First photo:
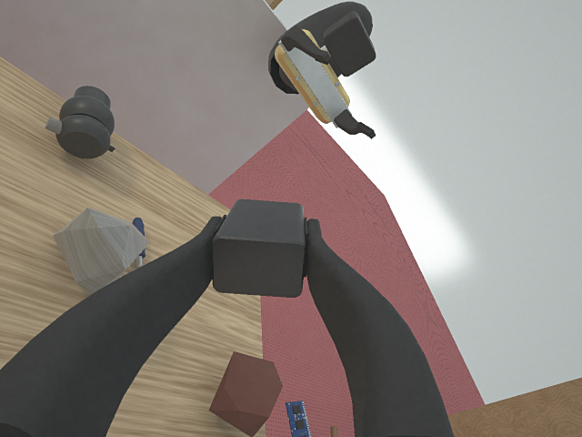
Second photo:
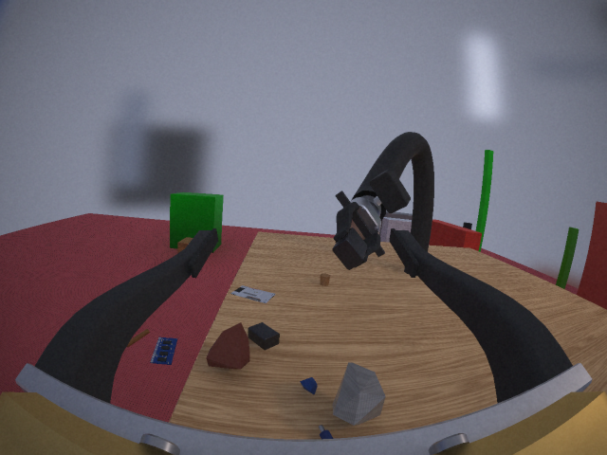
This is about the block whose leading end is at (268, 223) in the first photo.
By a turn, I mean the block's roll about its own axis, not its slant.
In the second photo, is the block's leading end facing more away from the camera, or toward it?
Toward
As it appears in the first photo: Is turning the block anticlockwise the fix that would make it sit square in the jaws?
Yes
